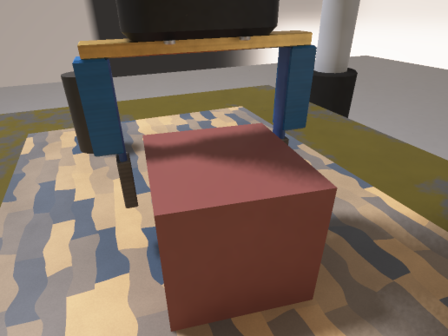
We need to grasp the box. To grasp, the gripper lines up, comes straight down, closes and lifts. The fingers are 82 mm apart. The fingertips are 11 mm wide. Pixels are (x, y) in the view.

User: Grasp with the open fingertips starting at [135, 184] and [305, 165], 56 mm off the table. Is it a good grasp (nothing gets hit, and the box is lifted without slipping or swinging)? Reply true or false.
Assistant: true
